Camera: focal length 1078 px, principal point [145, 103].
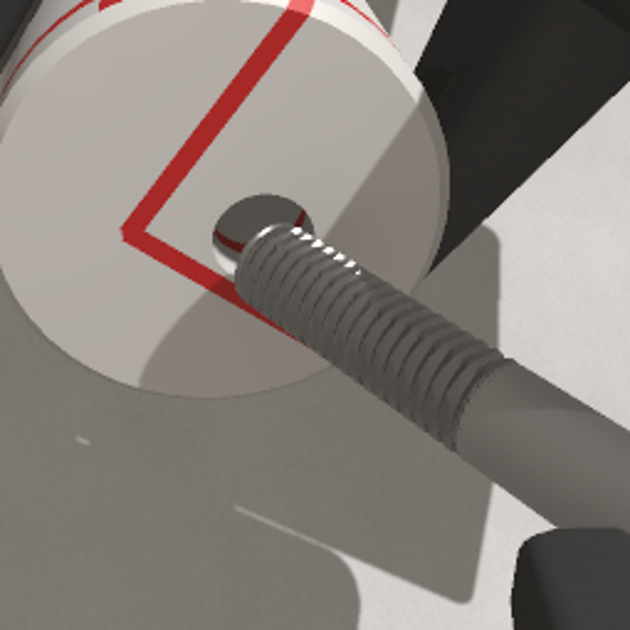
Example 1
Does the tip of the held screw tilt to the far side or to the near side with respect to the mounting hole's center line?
near side
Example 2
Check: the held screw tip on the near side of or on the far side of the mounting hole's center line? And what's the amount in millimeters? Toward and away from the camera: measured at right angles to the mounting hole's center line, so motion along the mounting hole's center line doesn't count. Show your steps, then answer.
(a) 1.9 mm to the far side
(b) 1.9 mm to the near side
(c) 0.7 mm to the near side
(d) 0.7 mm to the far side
Tip at [267, 262], mounting hole at [263, 239]
Gap along the axis ≈ 1.6 mm
Pushed straight in, it lands at [264, 248]
Its miss has a component of 8.9 px to the far side
Scale that way ≈ 13.13 px/mm
Offset = 8.9 / 13.13 = 0.7 mm
Answer: d
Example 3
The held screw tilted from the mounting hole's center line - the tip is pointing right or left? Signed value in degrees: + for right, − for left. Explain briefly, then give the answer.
Tip at [267, 262]
20 mm back along its center line: [528, 436]
If it were straight, that would be at [318, 485]
The difference has a component of 224.9 px right
At about 20.63 px/mm, that's 224.9 / 20.63 = 10.9 mm
Its rear end leans asin(10.9 / 20) = 33° that way, so its tip points left
Answer: -33
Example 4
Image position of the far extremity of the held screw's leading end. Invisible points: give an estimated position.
[271, 296]
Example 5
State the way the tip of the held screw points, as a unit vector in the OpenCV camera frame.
[-0.58, -0.33, 0.75]
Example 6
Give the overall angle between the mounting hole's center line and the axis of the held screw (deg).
34
